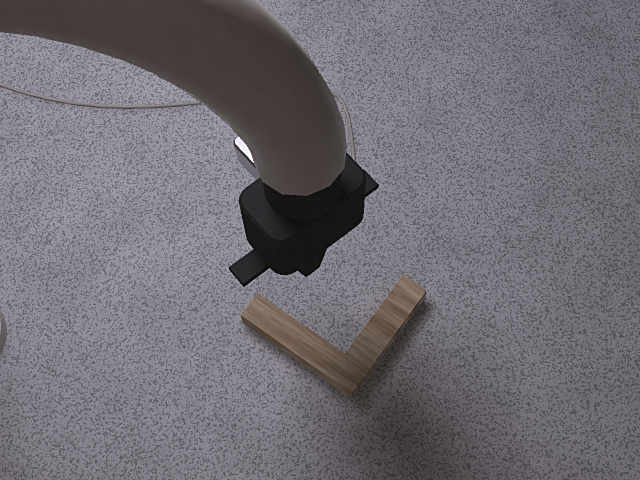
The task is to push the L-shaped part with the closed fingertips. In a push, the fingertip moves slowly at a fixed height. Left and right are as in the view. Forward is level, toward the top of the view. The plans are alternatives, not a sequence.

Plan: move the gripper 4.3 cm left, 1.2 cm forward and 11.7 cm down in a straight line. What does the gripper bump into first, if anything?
The L-shaped part

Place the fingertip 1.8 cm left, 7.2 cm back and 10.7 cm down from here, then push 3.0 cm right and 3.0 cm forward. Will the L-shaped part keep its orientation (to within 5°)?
Yes.
